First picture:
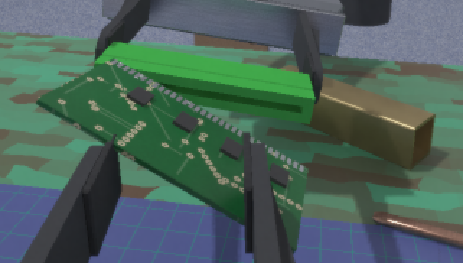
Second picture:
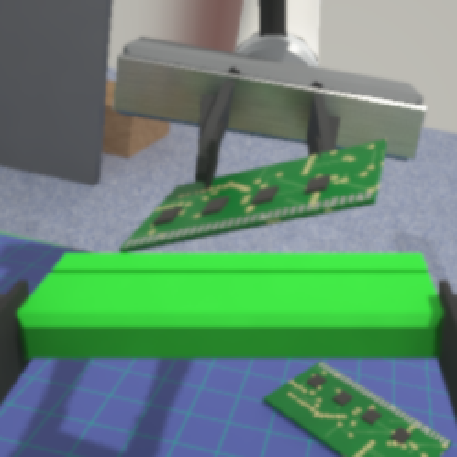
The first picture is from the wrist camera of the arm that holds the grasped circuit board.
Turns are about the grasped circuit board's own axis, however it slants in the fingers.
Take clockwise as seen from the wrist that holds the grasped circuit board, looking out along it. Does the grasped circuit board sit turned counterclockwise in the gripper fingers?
No

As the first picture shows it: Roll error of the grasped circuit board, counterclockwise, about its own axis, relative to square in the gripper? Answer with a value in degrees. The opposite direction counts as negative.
-28
